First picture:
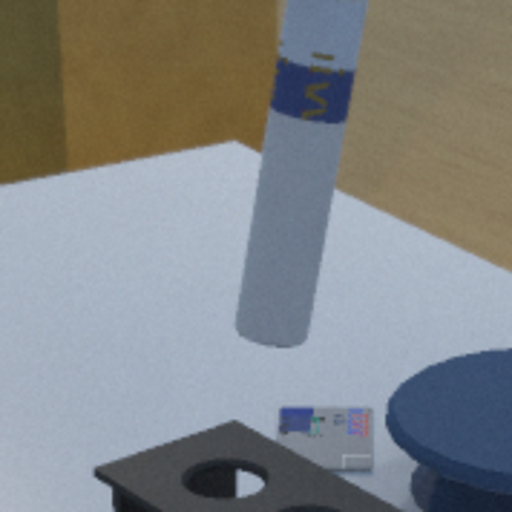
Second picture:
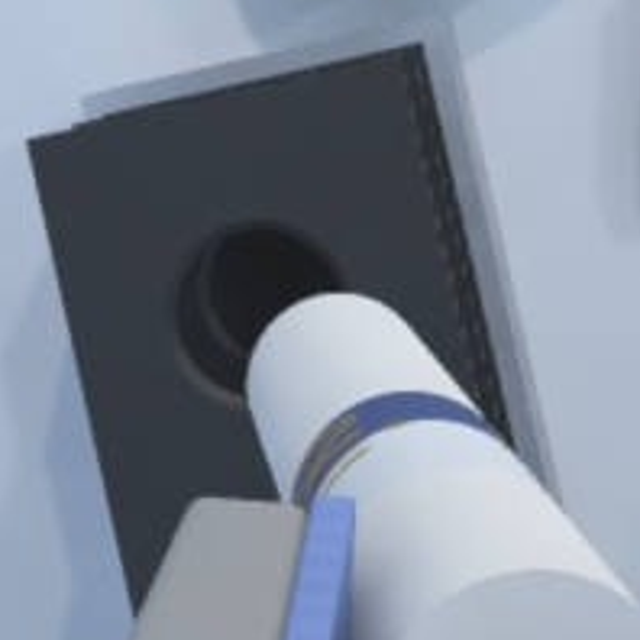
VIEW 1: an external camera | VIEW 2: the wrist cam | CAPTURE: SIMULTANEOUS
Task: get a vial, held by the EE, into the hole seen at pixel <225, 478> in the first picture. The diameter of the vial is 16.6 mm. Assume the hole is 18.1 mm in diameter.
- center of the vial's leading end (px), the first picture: x=270, y=335
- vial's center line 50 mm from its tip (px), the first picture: x=307, y=117
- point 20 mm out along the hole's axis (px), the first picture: x=223, y=399
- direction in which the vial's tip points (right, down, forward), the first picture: [-0.18, 0.91, 0.37]
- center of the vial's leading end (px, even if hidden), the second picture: x=336, y=381
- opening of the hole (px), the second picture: x=258, y=314
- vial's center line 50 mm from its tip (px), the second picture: x=404, y=503
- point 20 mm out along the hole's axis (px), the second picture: x=234, y=343
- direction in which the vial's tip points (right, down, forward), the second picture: [-0.14, 0.00, 0.99]
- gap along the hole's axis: 33.9 mm
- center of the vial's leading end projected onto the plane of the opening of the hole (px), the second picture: x=364, y=328
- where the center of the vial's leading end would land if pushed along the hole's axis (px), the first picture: x=272, y=470

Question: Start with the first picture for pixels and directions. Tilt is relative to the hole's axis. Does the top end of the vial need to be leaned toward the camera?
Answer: Yes

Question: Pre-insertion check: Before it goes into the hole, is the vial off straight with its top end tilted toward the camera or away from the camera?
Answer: Its top end is tilted 4° away from the camera.

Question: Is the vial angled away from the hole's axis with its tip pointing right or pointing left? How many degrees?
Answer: left, 10 deg

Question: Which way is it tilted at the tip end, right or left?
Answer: left

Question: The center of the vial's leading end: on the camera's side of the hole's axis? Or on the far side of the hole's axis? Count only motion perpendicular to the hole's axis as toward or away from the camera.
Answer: far side

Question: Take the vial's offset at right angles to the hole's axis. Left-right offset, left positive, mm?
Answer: -10.9 mm
